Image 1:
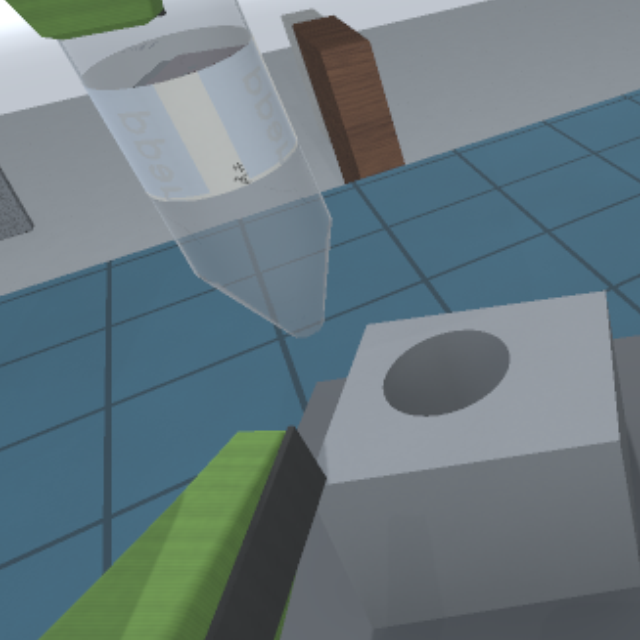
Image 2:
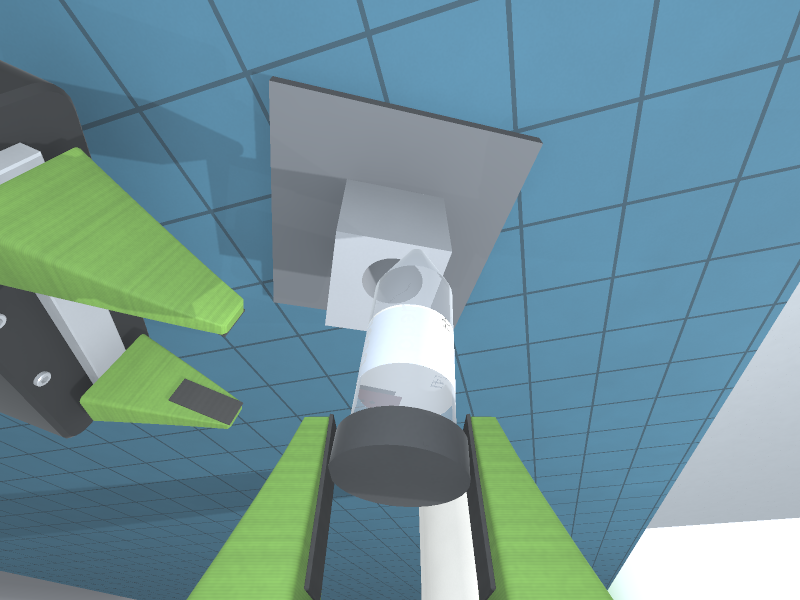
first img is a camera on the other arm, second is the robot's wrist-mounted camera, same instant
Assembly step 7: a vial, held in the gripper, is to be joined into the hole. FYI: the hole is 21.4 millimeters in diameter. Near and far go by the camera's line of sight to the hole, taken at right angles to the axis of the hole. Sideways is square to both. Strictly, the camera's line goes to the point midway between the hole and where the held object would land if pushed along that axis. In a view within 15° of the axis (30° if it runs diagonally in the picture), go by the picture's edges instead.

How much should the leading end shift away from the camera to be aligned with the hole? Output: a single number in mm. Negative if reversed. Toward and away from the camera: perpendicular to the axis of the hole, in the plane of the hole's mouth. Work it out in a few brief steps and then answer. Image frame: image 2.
Image 2: leading end at (416, 255), hole at (392, 282)
Image 1: leading end at (307, 327), hole at (447, 370)
Let g be the gap along the axis, d the offset away from image 2's camera, and s the offset to the right in image 2
s ≈ 7.9 mm
In image 2 it looks -8.0 mm out along the axis: 0.67 g + 0.74 d - 0.03 s = -8.0
In image 1 it looks -19.2 mm across the axis (right is positive): 1.0 d + 0.08 s = -19.2
Solving: g = 10.3 mm, d = -19.8 mm
=> 19.8
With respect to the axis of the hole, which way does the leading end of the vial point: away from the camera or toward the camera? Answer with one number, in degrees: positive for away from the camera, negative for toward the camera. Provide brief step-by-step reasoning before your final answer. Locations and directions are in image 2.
If it were straight, the vial would be seen about 38° from end-on
It's seen about 36° from end-on
Its back end leans 38 - 36 = 2° toward the camera, so its leading end points away from the camera
=> 2
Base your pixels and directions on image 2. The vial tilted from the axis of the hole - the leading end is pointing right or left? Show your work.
Leading end at (416, 255)
50 mm back along its center line: (404, 401)
If it were straight, that would be at (424, 407)
The difference has a component of 19.6 px left
At about 4.95 px/mm, that's 19.6 / 4.95 = 4.0 mm
Its back end leans asin(4.0 / 50) = 5° that way, so its leading end points right
=> right
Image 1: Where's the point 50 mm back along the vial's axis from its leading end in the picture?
(163, 42)
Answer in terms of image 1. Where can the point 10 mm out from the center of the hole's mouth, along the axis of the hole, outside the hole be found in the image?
(433, 323)
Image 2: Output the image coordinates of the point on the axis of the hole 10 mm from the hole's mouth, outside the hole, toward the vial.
(391, 302)
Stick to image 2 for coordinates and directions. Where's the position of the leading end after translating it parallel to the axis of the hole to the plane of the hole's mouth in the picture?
(415, 235)
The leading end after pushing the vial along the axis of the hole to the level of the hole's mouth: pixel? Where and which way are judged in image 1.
(327, 375)
